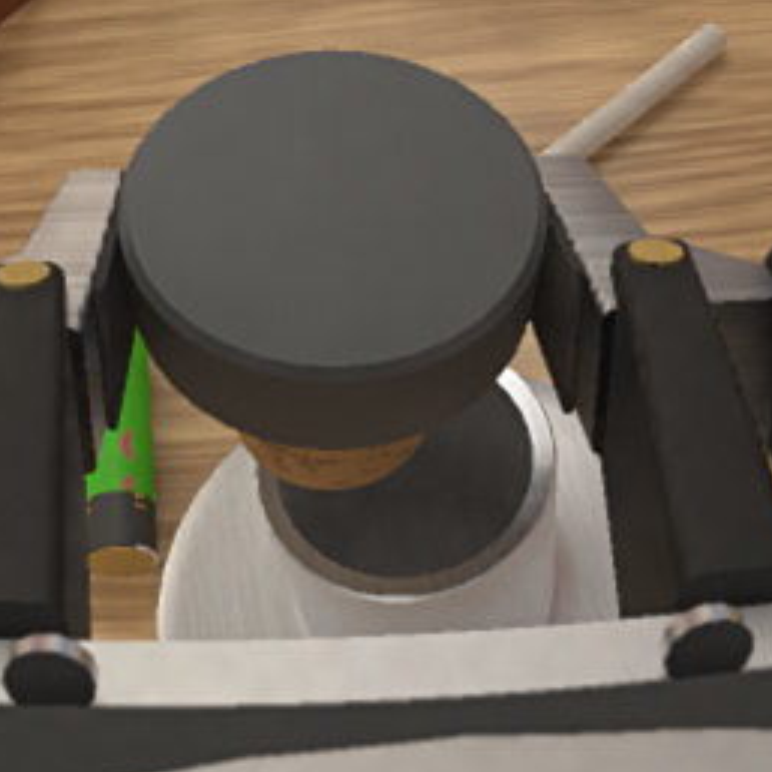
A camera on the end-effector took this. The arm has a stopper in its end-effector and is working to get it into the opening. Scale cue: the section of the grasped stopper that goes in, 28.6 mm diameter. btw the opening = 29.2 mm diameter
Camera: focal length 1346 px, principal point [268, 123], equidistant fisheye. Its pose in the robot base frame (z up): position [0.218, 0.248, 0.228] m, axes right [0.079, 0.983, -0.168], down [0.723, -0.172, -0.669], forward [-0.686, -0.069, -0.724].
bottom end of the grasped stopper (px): [331, 402]
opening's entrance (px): [404, 460]
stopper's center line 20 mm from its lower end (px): [332, 300]
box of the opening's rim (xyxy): [276, 352, 532, 577]
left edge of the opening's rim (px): [278, 487]
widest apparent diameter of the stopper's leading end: 198 px
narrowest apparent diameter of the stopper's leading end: 167 px
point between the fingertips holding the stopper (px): [328, 227]
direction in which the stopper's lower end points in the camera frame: [0.03, 0.68, 0.73]
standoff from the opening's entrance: 3.6 mm
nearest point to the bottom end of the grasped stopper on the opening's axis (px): [401, 445]
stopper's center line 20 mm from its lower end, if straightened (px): [305, 303]
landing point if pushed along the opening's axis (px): [335, 417]

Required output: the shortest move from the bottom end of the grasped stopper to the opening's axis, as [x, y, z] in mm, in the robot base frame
[7.0, 7.2, 0.0]

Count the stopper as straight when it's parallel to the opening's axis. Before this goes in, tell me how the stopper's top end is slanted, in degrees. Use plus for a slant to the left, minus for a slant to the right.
-7.8°

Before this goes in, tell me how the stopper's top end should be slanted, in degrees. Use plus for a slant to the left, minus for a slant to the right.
+7.8°

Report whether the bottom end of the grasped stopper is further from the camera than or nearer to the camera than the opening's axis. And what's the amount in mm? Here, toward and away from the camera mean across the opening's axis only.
7.5 mm further

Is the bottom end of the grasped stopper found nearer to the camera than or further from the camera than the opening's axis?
further

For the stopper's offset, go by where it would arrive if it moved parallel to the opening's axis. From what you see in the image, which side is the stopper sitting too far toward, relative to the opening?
The left

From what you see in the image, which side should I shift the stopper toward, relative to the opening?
The right

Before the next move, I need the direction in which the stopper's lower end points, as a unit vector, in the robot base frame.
[0.00, -0.14, -0.99]

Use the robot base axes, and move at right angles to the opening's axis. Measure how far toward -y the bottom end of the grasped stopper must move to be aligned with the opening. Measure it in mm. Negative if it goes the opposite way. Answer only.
-7.2
